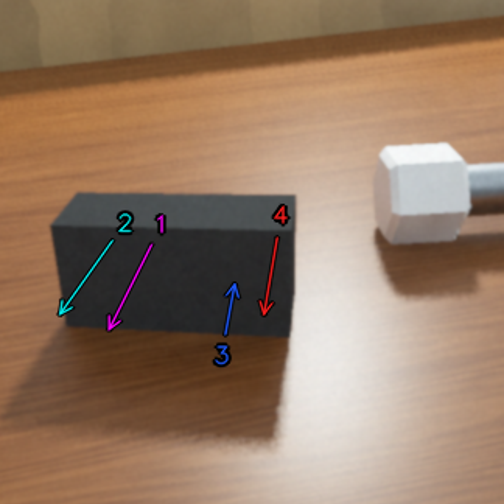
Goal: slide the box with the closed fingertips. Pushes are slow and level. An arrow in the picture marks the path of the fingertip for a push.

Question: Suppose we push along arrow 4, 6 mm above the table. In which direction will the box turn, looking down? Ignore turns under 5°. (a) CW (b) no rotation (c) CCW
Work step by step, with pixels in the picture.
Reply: The push goes from [277, 237] to [264, 314].
In the picture, it goes mostly down.
The center of mass is at [179, 261]. Projected to the push's height, it's at [181, 298].
The push's line passes right of the center of mass.
Pushing down, right of the center of mass, turns it clockwise.
Answer: a
